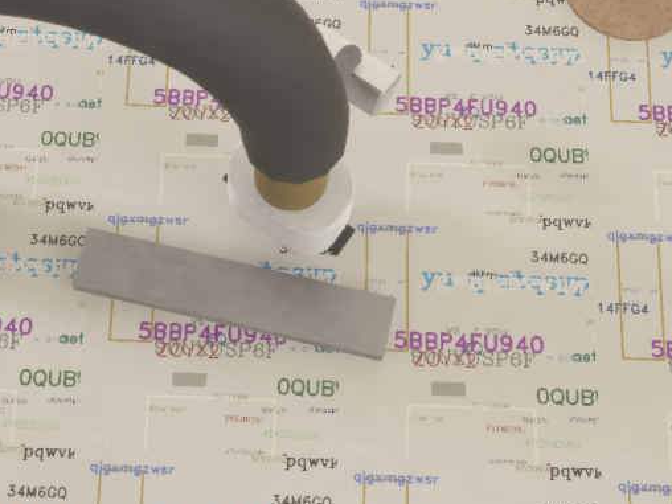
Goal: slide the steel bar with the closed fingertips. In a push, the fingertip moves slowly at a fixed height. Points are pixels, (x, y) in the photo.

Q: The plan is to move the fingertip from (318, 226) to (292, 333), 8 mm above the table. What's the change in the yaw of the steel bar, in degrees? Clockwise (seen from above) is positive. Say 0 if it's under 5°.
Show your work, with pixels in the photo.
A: In the photo, it goes mostly down.
The center of mass is at (233, 293).
The push's line passes right of the center of mass.
Pushing down, right of the center of mass, turns it clockwise.
Answer: 23
